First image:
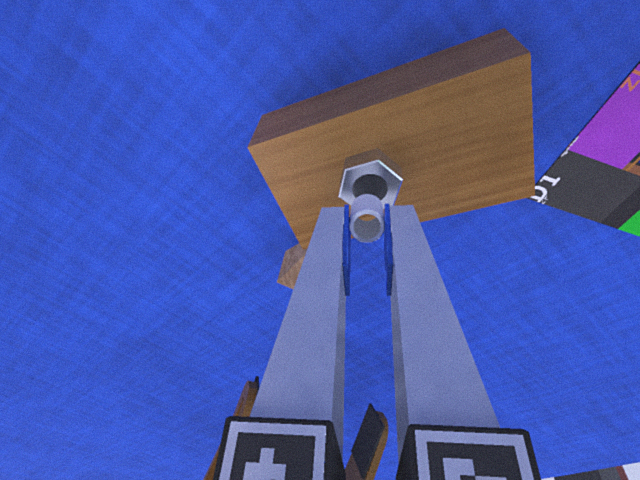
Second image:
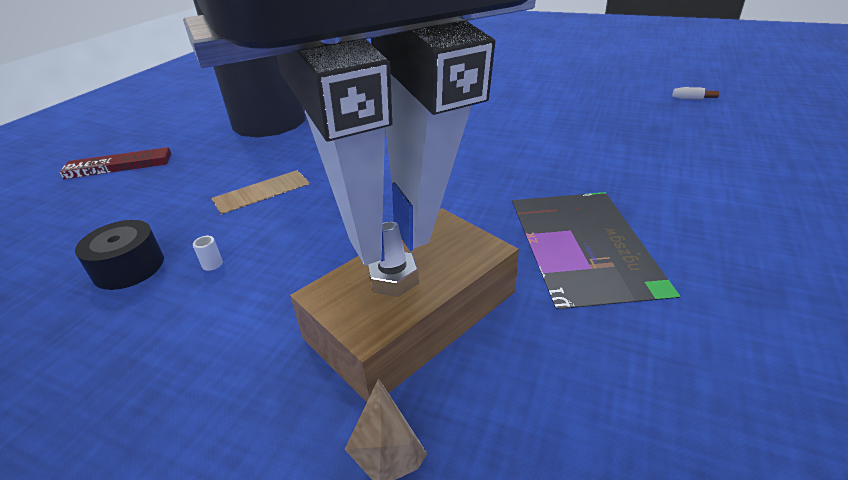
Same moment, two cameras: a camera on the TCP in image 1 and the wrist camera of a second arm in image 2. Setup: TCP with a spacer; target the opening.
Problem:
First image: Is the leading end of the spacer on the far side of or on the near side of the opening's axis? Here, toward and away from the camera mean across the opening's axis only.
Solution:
Far side
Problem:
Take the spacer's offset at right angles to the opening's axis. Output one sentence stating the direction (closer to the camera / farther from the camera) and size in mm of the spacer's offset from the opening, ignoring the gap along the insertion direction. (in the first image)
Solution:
The spacer is 4.1 mm farther from the camera.
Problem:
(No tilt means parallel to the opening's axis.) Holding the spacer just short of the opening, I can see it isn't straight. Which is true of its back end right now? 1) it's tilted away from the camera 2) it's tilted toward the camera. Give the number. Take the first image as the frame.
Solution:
2
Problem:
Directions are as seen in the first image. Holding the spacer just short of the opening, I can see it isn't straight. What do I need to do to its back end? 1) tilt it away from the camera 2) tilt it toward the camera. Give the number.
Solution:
1
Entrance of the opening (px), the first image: [369, 189]
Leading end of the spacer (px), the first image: [366, 209]
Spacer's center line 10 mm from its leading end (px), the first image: [366, 221]
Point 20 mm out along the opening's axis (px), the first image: [370, 230]
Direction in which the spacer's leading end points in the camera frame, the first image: [0.12, -0.42, 0.90]
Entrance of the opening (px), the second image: [392, 265]
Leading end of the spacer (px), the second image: [393, 261]
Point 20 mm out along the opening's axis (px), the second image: [387, 222]
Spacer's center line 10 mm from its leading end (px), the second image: [387, 237]
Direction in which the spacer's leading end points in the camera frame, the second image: [0.18, 0.92, 0.35]
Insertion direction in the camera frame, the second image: [0.04, 0.81, 0.59]
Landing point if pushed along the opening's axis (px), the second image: [394, 271]
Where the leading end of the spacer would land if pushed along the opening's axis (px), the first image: [366, 200]
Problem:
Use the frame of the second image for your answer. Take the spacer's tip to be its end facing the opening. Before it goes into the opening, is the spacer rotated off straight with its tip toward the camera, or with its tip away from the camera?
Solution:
It's rotated with its tip toward the camera.
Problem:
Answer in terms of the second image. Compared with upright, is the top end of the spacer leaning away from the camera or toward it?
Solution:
away
